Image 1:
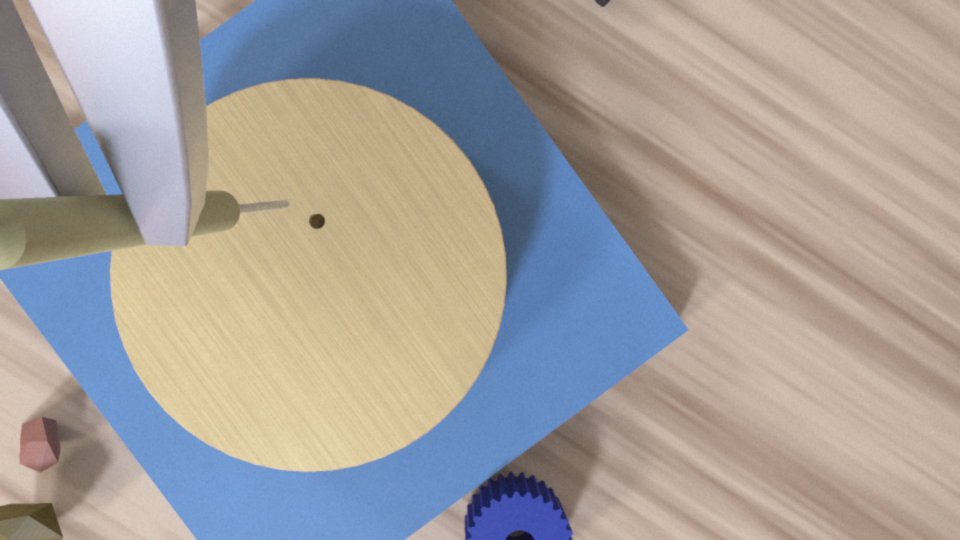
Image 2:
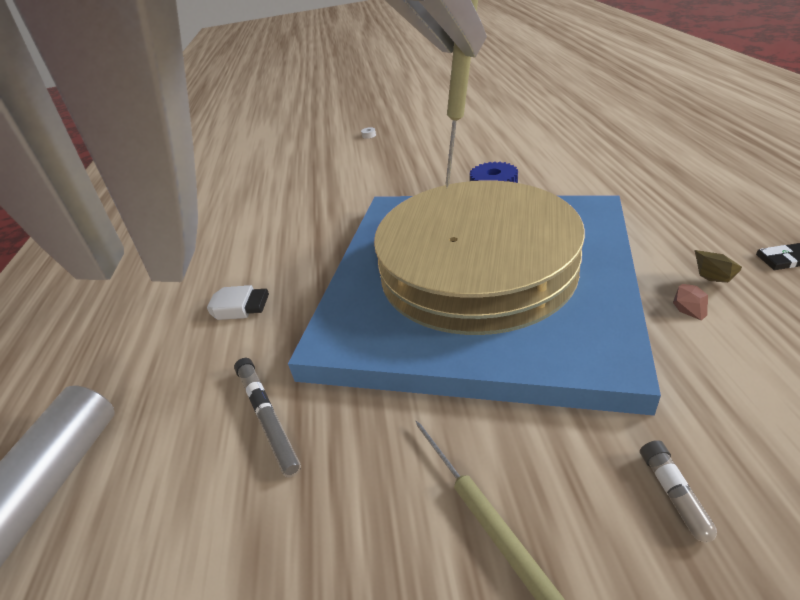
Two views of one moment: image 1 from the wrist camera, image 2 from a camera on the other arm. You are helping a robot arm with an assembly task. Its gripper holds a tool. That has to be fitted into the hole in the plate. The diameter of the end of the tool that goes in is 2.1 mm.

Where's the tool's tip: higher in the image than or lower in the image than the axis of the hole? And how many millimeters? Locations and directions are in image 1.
higher, 2.4 mm
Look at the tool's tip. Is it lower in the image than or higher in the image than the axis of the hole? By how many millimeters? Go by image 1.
higher, 2.4 mm
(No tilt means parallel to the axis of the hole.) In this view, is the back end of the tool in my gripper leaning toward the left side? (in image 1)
Yes
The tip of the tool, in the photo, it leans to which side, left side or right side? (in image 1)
right
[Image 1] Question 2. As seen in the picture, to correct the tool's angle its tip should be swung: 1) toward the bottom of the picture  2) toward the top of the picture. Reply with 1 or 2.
1
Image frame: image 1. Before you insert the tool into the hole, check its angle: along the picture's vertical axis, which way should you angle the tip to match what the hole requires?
Down
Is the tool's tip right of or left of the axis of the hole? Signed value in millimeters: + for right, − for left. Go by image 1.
-0.2
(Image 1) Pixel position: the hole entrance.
[317, 221]
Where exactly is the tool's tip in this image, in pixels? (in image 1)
[289, 203]
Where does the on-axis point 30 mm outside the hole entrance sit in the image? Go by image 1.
[293, 213]
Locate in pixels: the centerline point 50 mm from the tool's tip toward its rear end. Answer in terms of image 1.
[194, 213]
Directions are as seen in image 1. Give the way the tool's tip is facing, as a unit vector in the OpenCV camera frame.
[0.08, -0.13, 0.99]
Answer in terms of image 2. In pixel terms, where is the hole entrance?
[453, 239]
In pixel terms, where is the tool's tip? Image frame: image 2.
[446, 188]
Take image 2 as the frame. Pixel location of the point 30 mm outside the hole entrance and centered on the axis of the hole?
[450, 193]
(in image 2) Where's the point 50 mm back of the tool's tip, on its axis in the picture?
[457, 92]
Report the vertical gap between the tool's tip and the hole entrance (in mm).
33.7 mm
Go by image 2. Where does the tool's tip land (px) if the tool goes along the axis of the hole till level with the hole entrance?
[450, 241]
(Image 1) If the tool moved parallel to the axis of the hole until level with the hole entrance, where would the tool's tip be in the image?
[316, 213]
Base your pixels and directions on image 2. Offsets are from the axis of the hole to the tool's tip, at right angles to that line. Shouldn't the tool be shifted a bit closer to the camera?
No
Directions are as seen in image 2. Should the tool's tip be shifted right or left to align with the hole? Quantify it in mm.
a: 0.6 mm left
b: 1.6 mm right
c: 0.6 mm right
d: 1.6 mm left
b
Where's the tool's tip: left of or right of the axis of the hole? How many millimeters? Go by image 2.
left, 1.6 mm
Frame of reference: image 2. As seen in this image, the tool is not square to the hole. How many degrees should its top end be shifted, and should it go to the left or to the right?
10 degrees, to the left
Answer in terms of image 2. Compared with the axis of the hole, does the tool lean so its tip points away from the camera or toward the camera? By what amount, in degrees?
0 degrees
